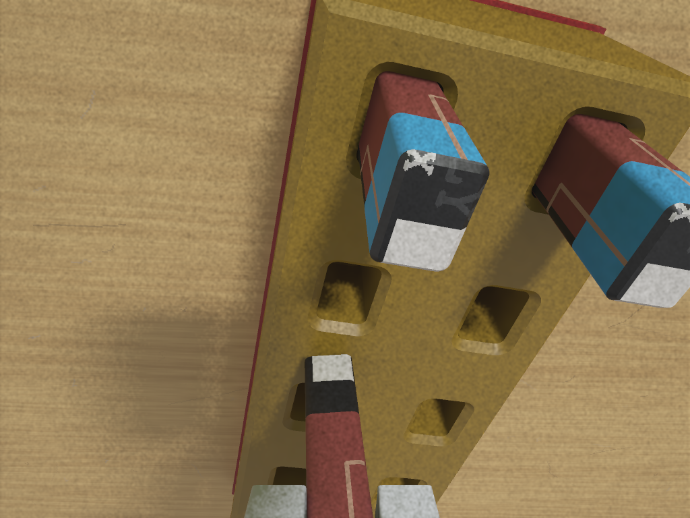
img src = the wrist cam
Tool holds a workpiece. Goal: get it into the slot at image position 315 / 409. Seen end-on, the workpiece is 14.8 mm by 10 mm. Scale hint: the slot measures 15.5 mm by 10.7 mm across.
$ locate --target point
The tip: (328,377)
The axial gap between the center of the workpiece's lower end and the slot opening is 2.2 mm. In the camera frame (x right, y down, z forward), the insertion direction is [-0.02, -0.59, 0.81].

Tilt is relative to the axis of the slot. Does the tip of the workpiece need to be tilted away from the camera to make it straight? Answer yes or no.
no

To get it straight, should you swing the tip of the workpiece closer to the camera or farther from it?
closer

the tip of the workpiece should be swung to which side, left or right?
right

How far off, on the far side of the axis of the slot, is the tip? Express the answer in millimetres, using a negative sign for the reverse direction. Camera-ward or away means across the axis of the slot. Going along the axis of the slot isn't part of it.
-15

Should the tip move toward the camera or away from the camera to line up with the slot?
Away

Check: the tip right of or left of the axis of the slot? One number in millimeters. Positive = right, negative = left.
3

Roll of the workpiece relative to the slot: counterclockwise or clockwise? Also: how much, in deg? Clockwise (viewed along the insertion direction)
Counterclockwise, 12°

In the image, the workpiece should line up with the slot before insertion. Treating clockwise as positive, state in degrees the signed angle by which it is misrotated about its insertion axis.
-12°
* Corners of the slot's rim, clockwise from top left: (298,386), (343,392), (330,430), (288,425)
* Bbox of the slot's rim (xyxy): [288, 386, 343, 430]
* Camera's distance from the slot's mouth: 12.1 cm
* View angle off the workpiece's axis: 46°
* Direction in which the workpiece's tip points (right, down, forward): [-0.08, -0.51, 0.86]
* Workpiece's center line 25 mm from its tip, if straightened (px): (328,491)
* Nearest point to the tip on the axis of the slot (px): (315,417)
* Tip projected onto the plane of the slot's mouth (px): (328,369)
